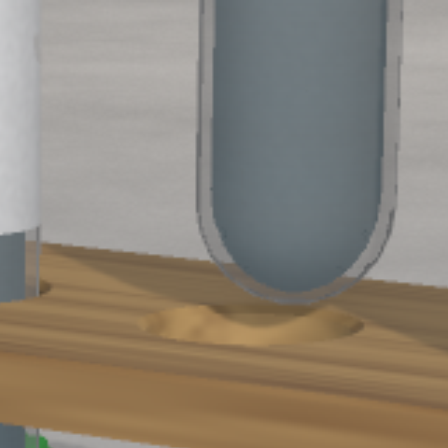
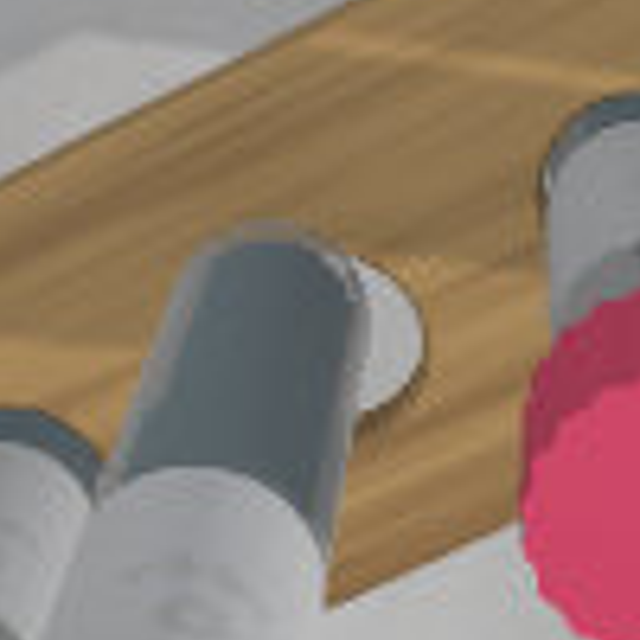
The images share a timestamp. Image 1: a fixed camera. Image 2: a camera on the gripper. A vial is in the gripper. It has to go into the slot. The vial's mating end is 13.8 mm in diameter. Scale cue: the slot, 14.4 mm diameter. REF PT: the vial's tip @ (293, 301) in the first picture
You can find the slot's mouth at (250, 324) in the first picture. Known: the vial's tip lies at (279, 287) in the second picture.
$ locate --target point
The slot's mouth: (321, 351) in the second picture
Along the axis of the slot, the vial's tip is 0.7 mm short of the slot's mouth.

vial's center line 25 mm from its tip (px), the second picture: (239, 430)
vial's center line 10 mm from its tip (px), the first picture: (296, 156)
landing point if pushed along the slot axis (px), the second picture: (280, 283)
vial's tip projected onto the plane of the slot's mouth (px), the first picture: (293, 311)
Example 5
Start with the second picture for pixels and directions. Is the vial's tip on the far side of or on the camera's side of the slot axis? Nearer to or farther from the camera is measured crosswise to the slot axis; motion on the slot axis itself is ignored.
camera's side
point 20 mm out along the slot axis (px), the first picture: (255, 27)
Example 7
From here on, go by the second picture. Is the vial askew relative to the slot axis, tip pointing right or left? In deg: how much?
1° right
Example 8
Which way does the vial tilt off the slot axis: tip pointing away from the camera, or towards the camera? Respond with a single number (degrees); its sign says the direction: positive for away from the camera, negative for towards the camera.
1
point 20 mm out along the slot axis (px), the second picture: (299, 471)
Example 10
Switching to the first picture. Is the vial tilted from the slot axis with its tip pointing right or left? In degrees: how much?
0°
